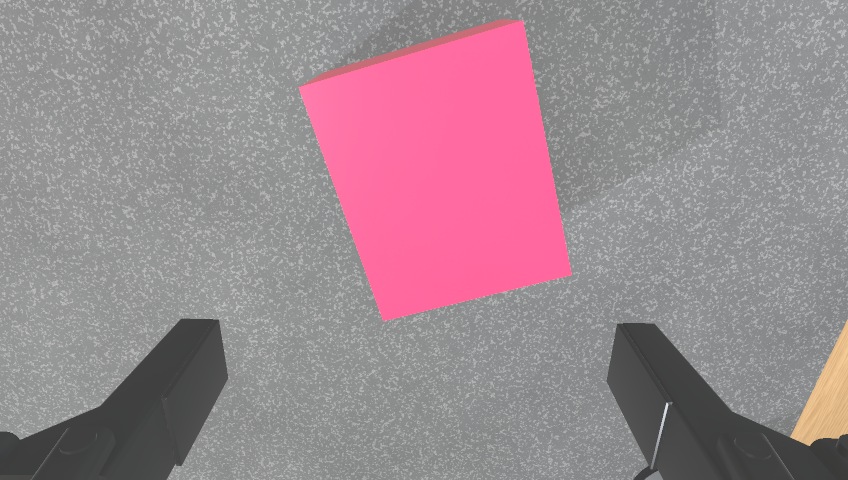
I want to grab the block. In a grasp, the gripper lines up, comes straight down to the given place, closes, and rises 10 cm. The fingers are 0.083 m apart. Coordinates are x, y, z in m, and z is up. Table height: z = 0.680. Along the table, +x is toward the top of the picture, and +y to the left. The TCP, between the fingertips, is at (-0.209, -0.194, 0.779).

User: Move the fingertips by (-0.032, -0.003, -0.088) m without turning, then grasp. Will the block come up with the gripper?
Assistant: No

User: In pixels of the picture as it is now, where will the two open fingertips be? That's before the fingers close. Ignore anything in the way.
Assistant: (322, 285) and (534, 287)

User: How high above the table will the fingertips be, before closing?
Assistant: 0.011 m
